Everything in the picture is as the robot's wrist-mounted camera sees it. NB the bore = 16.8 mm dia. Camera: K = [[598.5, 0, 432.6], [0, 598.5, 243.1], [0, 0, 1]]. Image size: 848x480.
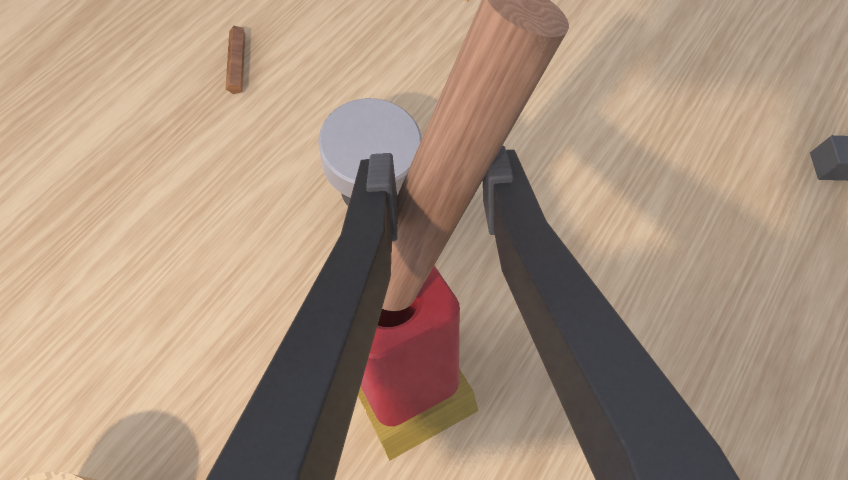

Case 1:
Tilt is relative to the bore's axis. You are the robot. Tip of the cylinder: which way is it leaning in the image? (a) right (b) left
b
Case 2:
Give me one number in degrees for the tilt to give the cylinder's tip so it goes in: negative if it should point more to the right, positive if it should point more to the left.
-21°
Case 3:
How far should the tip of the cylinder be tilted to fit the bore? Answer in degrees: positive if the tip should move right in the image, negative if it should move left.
+21°
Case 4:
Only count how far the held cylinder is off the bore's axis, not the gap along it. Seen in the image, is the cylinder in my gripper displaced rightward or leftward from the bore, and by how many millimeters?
Rightward, 1 mm
